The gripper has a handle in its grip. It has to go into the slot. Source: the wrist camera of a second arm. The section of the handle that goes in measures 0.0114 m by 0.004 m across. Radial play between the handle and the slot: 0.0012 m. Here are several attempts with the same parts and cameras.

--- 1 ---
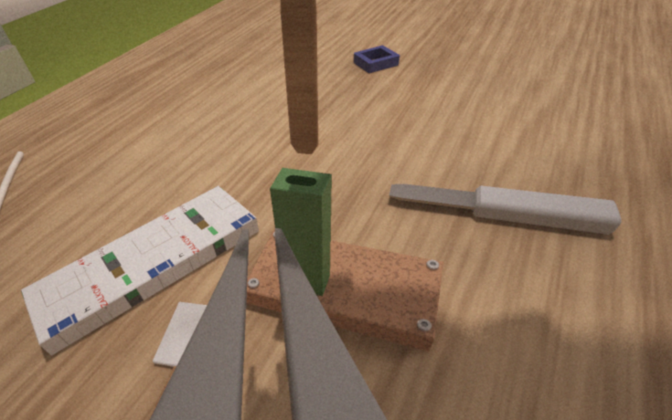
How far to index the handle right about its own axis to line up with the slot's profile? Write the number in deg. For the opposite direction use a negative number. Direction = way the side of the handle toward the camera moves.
-1

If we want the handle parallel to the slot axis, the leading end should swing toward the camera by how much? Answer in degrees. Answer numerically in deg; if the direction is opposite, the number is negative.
0

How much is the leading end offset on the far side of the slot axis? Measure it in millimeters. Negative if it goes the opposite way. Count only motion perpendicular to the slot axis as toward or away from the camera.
0.8

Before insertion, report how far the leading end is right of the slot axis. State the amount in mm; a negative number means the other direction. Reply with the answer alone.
2.2

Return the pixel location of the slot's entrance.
(300, 180)

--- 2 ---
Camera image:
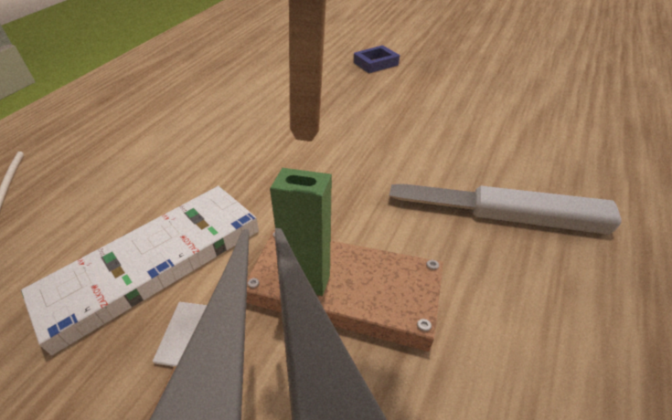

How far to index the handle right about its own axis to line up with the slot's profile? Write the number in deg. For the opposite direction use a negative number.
-1

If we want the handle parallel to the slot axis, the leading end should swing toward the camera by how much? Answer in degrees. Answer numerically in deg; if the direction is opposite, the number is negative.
-2

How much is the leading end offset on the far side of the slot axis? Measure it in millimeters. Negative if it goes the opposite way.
-1.7

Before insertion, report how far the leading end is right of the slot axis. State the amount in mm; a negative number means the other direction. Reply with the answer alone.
2.2

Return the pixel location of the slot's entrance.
(300, 180)

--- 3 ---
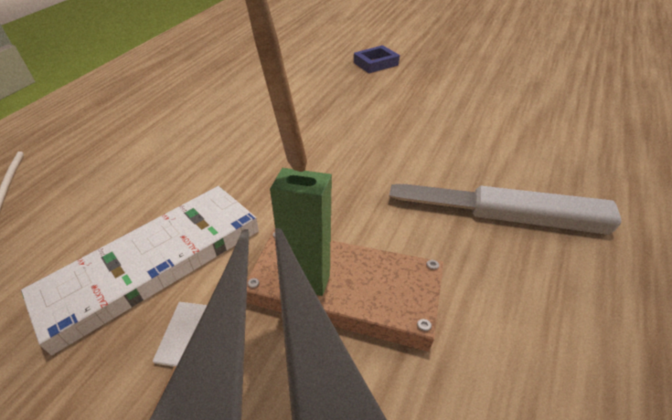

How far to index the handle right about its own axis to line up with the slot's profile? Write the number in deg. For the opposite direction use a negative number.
32

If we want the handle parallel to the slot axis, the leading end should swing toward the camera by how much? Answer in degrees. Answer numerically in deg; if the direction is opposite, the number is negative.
-13

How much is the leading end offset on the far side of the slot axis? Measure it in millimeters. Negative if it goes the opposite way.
0.8

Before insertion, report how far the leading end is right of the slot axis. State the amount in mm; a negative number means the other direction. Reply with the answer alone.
-0.4

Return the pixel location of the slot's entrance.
(300, 180)
